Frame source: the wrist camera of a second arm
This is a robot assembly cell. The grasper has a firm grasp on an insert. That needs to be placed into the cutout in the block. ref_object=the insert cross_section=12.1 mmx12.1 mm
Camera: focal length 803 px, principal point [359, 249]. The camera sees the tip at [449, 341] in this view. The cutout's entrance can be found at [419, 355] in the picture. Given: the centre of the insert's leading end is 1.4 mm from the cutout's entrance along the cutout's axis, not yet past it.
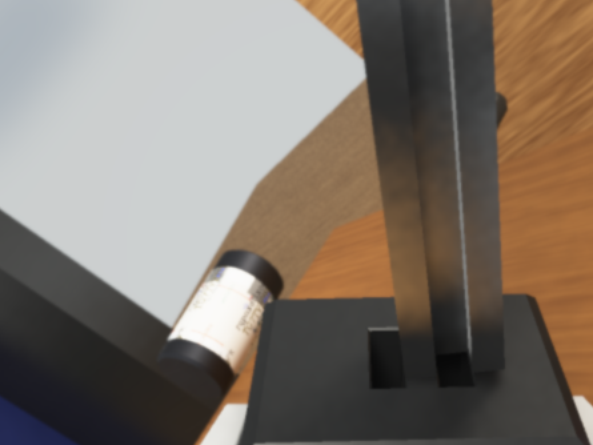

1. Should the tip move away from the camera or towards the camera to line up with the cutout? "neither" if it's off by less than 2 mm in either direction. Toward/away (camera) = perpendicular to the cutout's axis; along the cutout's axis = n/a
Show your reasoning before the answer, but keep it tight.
Tip at [449, 341], cutout at [419, 355]
Gap along the axis ≈ 1.4 mm
Pushed straight in, it lands at [449, 350]
Its miss has a component of 6.4 px away from the camera
Scale that way ≈ 4.64 px/mm
Offset = 6.4 / 4.64 = 1.4 mm
So: neither

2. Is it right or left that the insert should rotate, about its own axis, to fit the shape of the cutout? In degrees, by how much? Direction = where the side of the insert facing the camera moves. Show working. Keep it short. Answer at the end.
Across its tip, its midline runs from [402, 346] to [497, 336]
Matched to the cutout, that would run from [402, 346] to [497, 336]
So it's rolled about 0°
So: 0°

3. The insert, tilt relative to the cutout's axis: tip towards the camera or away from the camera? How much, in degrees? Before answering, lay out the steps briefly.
If it were straight, the insert would be seen about 55° from end-on
It's seen about 49° from end-on
Its rear end leans 55 - 49 = 6° towards the camera, so its tip points away from the camera
So: Away, 6°

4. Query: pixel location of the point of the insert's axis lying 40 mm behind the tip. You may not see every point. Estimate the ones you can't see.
[423, 39]

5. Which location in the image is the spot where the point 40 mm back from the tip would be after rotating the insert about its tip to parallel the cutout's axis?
[461, 25]
